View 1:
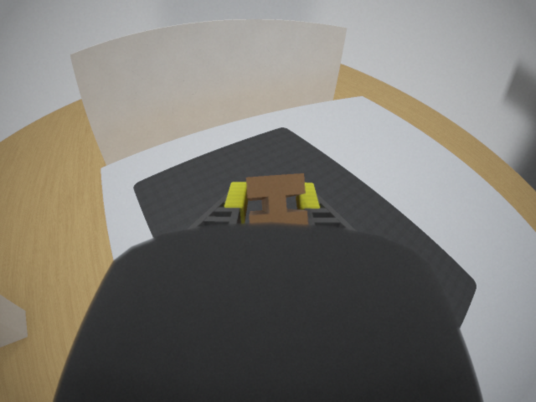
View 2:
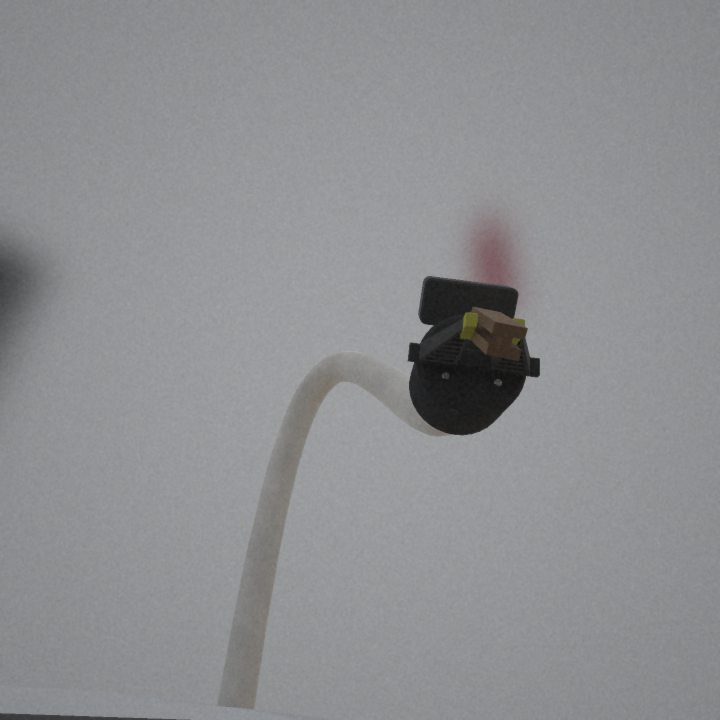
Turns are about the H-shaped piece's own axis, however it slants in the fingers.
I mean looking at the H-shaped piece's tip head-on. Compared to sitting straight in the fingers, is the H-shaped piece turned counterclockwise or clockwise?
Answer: clockwise
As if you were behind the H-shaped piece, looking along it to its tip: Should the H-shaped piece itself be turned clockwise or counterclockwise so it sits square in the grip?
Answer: clockwise
